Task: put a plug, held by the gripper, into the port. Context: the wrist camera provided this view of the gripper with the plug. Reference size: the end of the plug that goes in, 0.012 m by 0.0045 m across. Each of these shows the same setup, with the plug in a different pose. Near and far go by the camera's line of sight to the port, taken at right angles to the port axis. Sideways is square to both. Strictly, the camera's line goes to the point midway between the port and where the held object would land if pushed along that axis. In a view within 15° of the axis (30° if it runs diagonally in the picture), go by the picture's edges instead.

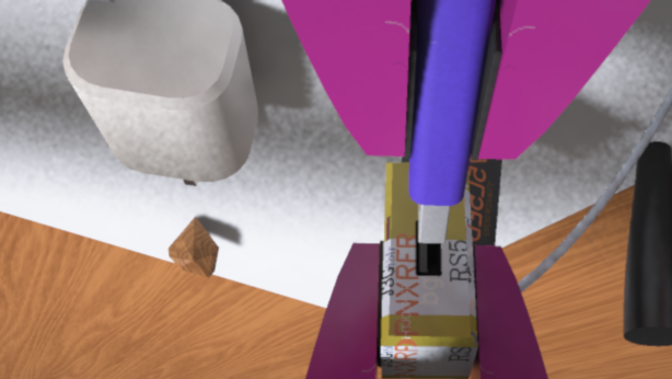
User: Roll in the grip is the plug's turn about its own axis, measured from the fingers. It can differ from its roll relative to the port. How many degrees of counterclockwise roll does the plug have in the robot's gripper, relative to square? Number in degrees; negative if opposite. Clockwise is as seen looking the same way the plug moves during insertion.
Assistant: 0
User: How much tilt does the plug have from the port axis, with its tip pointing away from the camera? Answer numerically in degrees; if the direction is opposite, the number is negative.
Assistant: 0
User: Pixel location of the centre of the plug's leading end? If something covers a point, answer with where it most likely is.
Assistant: [431, 214]
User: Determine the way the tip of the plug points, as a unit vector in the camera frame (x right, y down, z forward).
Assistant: [-0.04, 0.49, 0.87]

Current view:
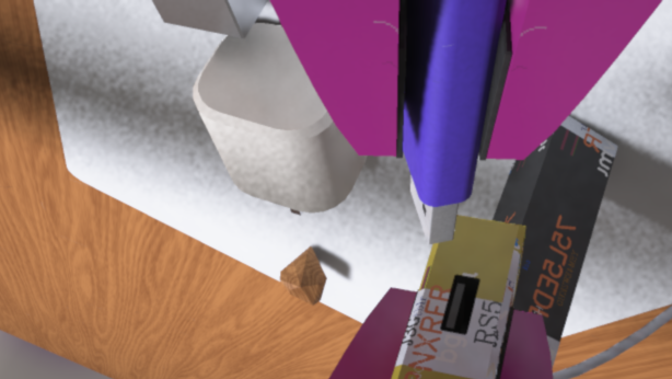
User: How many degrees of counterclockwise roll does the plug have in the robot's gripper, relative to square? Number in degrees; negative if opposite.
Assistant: 15
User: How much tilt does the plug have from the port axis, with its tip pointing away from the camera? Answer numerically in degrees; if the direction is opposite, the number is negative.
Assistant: 5
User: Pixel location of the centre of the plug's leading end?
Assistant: [431, 214]
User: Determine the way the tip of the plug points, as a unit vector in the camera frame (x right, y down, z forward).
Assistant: [-0.04, 0.49, 0.87]

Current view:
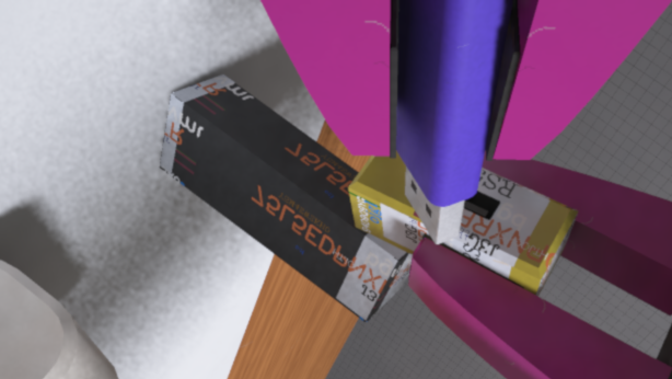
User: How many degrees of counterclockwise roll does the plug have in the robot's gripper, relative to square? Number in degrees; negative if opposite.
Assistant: 27
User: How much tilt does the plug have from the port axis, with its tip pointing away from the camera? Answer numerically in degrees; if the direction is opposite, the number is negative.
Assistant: -5
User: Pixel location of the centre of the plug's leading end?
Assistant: [431, 214]
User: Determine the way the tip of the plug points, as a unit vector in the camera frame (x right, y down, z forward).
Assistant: [-0.04, 0.49, 0.87]

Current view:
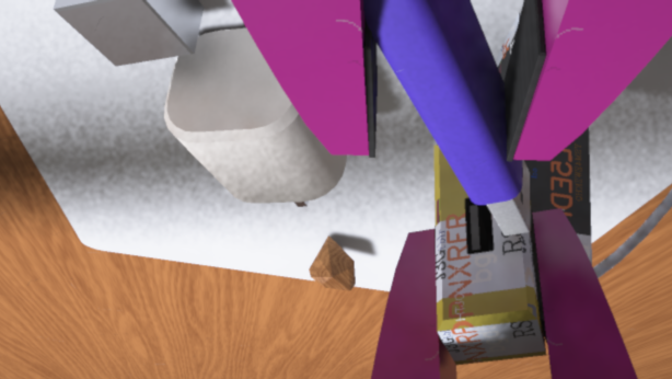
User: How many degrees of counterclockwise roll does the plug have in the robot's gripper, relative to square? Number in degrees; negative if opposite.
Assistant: -4
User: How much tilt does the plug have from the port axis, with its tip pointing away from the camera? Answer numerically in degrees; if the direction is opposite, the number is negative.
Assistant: 1
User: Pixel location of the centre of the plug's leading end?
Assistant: [517, 204]
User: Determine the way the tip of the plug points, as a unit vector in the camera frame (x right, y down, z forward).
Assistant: [0.38, 0.41, 0.83]

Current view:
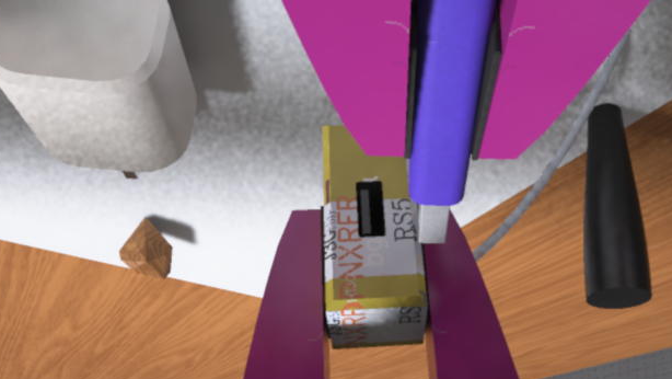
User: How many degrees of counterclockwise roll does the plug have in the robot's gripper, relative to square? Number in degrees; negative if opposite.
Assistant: 0
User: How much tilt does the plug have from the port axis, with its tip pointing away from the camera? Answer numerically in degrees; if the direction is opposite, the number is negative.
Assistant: 0
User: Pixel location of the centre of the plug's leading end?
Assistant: [431, 214]
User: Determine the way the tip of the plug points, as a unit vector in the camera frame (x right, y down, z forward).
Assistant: [-0.04, 0.49, 0.87]

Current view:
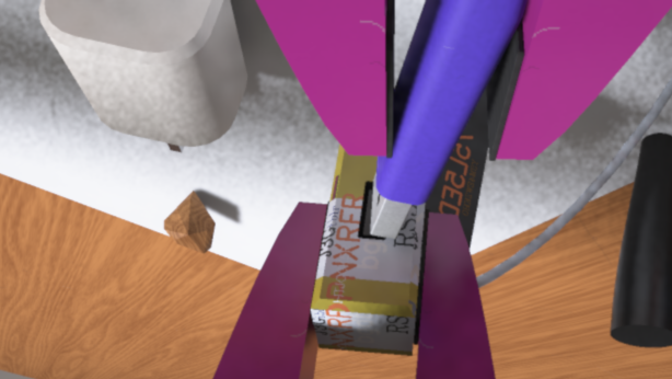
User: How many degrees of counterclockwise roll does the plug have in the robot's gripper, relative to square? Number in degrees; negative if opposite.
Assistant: -2
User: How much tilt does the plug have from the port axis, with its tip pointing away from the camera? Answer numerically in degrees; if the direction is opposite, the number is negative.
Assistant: 2
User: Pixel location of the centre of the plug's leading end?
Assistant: [384, 208]
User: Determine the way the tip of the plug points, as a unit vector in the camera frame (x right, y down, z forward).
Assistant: [-0.29, 0.45, 0.85]

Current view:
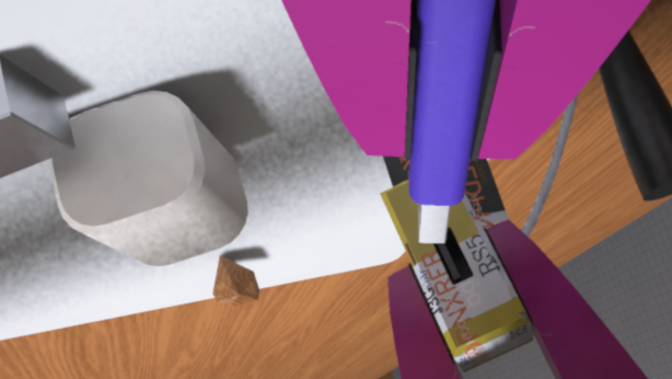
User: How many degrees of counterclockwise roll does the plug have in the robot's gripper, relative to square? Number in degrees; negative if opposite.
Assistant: 0
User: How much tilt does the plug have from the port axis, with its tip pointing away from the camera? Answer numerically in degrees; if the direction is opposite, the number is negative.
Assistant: -6
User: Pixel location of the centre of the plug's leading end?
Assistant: [431, 214]
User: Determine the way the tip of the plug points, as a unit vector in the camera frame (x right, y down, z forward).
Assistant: [-0.04, 0.49, 0.87]

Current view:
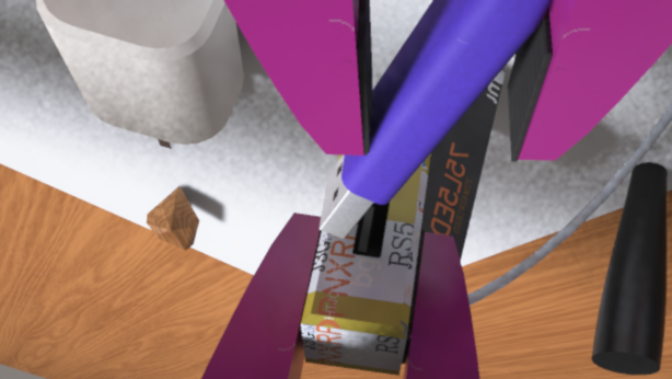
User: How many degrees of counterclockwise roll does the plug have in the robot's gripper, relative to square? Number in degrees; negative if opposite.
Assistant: -3
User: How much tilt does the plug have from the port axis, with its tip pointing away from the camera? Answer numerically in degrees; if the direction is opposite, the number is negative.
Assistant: -2
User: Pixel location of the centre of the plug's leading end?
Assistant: [335, 207]
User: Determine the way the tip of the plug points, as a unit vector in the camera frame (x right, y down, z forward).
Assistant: [-0.51, 0.46, 0.72]
